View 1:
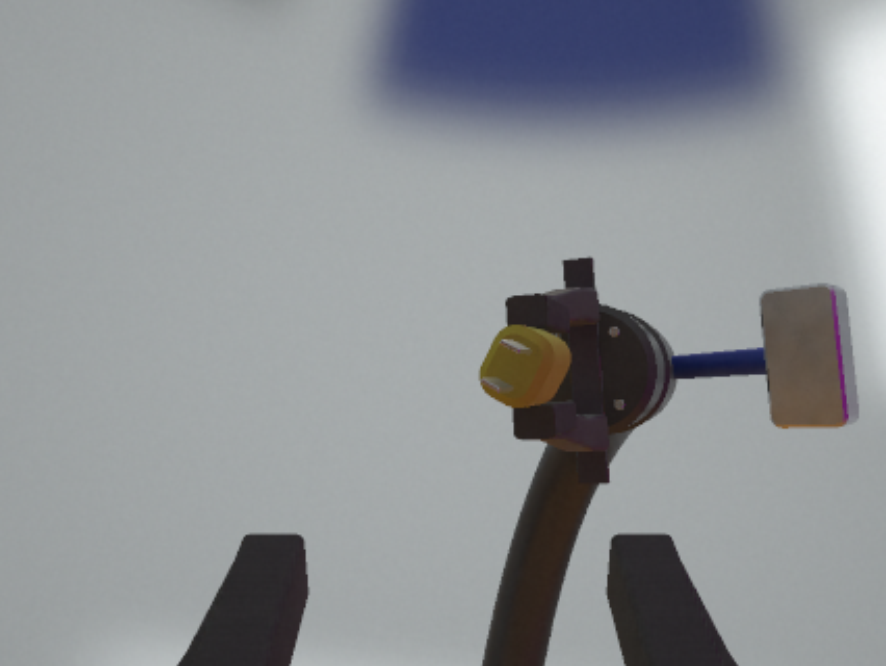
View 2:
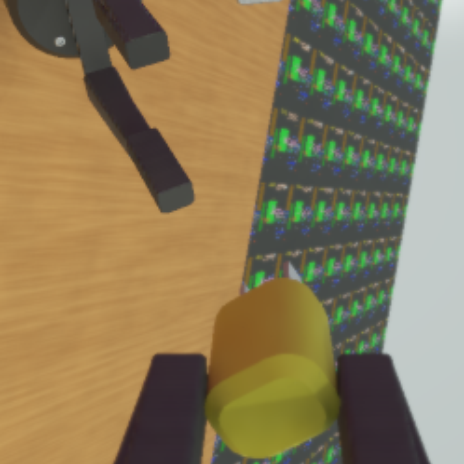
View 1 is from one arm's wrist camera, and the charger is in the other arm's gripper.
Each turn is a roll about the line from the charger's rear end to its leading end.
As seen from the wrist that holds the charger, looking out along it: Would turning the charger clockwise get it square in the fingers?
yes
